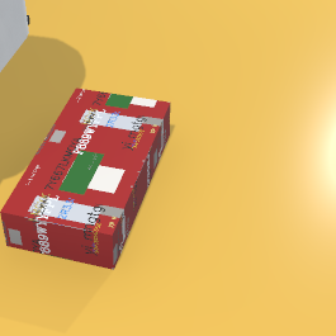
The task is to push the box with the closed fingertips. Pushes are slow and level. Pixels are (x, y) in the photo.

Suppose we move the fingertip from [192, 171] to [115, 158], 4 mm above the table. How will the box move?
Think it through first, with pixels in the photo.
In the photo, it goes mostly left.
The center of mass is at [93, 170]. Projected to the push's height, it's at [93, 181].
The push's line passes above the center of mass.
Pushing left, above the center of mass, turns it counterclockwise.
Answer: It slides, and turns counterclockwise by about 20° (seen from above).
